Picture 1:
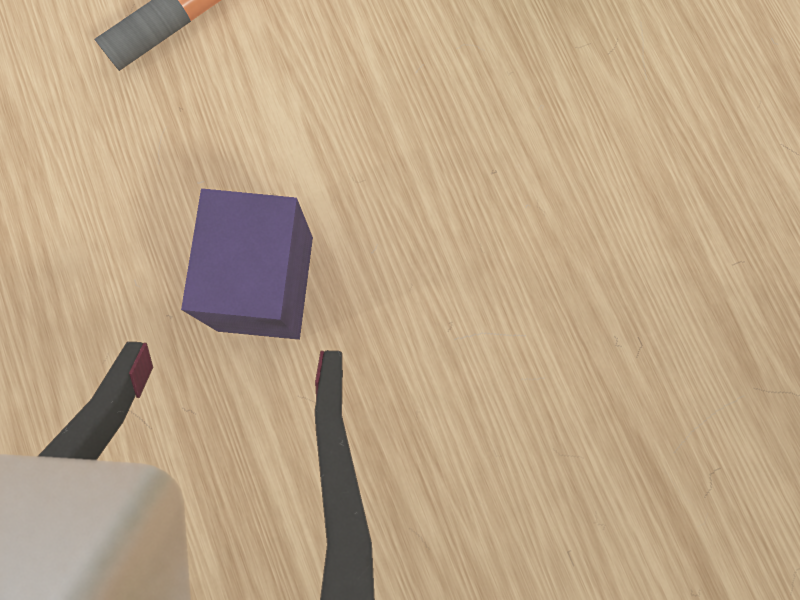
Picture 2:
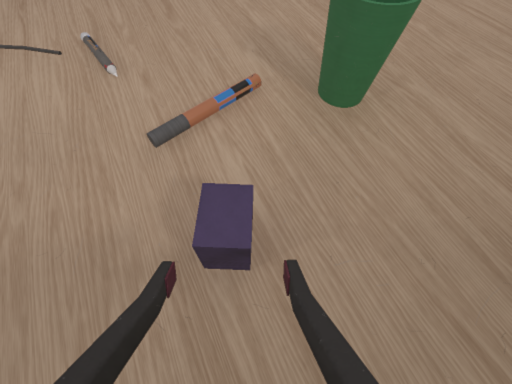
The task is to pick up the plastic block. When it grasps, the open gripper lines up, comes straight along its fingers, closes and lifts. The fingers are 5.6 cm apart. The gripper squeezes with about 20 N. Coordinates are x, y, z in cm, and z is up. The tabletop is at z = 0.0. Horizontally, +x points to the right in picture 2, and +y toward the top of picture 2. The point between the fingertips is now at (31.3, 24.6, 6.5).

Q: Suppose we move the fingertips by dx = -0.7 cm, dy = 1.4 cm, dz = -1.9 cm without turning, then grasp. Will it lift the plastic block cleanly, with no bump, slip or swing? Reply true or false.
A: false

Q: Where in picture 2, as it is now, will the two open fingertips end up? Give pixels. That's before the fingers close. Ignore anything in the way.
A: (175, 255) and (267, 254)

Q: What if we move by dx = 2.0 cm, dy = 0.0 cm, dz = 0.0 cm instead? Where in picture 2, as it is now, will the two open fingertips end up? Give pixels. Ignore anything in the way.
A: (214, 270) and (321, 268)

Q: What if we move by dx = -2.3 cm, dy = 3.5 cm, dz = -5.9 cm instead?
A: (170, 244) and (242, 243)

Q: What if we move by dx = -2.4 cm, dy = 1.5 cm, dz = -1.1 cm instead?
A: (143, 249) and (239, 248)

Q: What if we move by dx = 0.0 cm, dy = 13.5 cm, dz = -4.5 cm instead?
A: (210, 135) and (270, 135)
